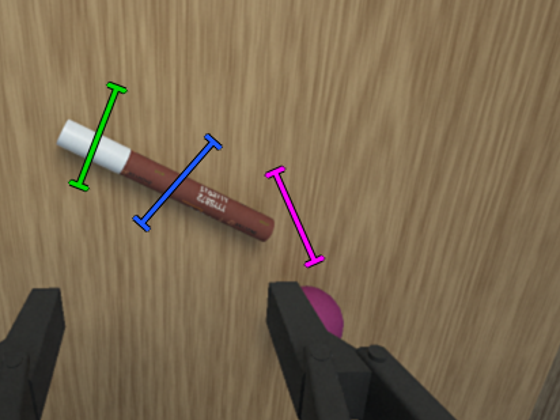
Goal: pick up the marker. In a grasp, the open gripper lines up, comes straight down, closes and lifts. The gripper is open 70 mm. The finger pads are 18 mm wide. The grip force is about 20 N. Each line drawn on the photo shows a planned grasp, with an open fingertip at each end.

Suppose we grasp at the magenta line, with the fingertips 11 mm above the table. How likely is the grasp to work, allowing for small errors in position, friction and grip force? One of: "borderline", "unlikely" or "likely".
unlikely
